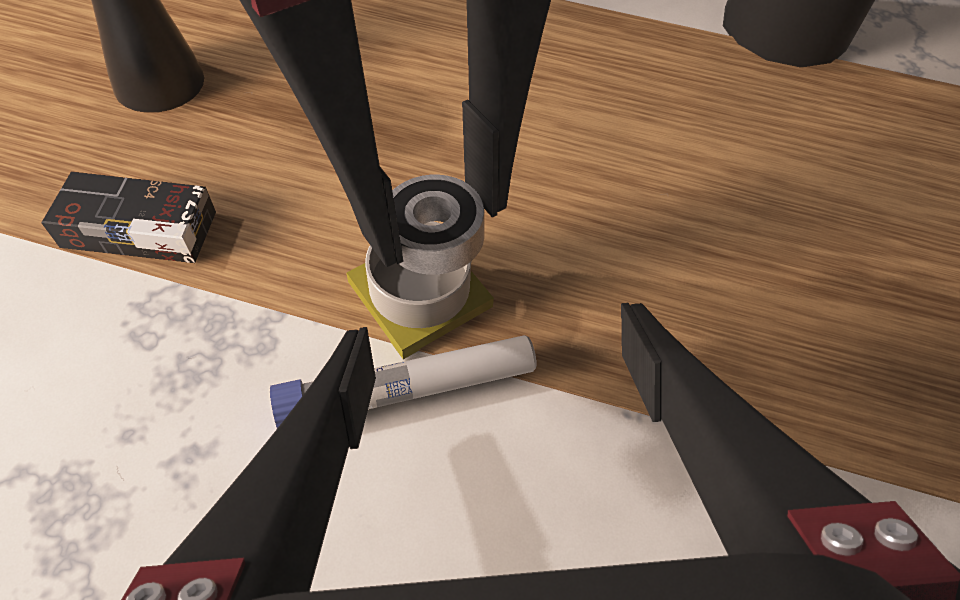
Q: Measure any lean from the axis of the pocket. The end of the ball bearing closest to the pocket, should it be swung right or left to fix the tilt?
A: It should be swung left.

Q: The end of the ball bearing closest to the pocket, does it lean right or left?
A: It leans right.

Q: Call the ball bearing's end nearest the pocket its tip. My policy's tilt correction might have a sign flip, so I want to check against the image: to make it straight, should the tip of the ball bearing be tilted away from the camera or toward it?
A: The tip should be tilted away from the camera.

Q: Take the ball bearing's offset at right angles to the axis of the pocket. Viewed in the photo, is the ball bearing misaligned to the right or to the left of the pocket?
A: Right

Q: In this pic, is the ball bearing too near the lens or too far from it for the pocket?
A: Too far

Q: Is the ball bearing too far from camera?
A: Yes

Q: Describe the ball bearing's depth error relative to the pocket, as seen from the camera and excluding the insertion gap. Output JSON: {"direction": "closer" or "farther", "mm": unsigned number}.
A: {"direction": "farther", "mm": 2}
